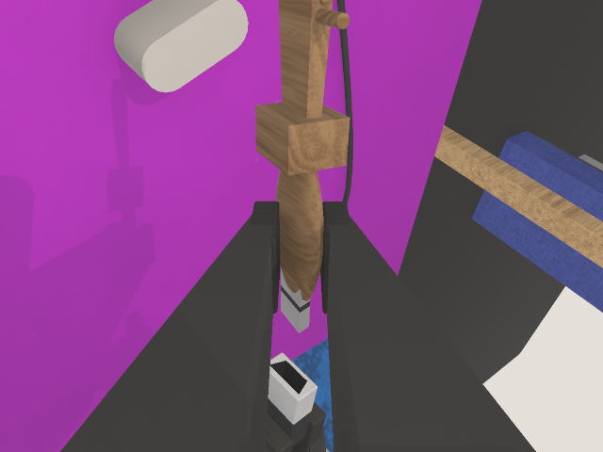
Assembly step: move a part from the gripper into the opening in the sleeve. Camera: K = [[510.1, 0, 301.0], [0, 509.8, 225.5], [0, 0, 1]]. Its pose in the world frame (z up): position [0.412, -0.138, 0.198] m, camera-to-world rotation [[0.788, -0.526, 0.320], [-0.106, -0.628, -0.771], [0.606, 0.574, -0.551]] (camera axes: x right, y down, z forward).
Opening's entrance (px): [290, 374]
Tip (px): [295, 320]
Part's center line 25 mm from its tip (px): [298, 232]
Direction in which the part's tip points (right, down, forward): [-0.03, 0.88, 0.47]
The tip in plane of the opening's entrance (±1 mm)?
No
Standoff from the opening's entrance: 18.5 mm
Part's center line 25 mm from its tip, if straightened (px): [310, 242]
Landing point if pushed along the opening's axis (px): [286, 367]
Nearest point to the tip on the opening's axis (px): [299, 327]
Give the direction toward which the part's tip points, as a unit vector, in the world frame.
[-0.33, -0.91, 0.23]
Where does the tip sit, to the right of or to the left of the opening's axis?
Left
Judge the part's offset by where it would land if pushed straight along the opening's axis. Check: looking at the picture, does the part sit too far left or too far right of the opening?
Too far left
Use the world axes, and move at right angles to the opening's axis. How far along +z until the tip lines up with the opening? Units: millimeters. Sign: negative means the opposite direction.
2.5
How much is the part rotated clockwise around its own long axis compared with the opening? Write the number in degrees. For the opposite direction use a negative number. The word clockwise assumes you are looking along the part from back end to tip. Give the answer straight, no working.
16
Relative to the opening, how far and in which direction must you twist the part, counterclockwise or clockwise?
Twist it 16° counterclockwise.
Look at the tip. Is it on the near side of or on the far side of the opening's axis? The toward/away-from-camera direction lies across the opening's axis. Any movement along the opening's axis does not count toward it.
Far side
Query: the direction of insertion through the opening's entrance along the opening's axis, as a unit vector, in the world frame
[-0.34, -0.94, 0.05]
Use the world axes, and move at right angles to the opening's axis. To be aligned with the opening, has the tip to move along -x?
Yes
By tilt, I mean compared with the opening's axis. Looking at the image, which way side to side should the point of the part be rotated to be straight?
Left
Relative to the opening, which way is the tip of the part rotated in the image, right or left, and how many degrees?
Right, 7 degrees
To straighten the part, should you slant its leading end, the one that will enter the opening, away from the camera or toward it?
away
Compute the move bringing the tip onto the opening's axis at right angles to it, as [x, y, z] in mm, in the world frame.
[-0.6, 0.4, 2.5]
